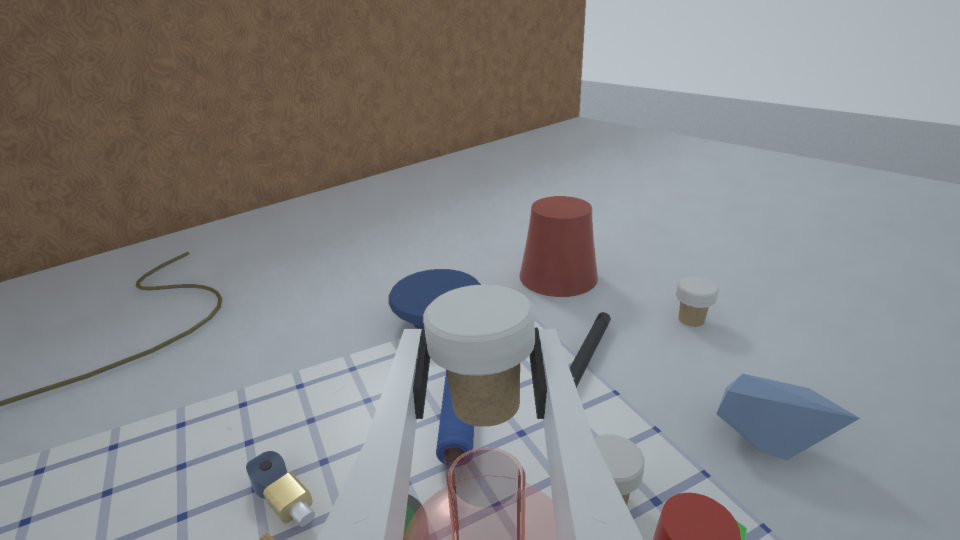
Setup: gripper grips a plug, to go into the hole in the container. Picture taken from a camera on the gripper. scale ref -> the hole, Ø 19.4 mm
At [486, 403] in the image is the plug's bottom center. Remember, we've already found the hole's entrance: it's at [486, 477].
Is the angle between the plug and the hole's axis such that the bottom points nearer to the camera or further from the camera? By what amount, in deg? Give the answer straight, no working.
nearer, 4.0°
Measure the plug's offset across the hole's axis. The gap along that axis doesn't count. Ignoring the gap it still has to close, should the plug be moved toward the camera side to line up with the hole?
Yes
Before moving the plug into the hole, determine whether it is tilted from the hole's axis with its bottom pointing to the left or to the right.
right
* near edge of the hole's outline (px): [487, 507]
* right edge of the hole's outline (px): [520, 475]
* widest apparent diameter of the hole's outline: 69 px
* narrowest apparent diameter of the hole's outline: 57 px
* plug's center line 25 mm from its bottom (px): [479, 320]
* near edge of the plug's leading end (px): [487, 426]
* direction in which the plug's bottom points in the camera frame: [0.07, 0.90, 0.42]
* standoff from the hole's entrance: 26 mm
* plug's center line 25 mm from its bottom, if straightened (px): [483, 323]
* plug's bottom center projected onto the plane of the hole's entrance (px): [488, 471]
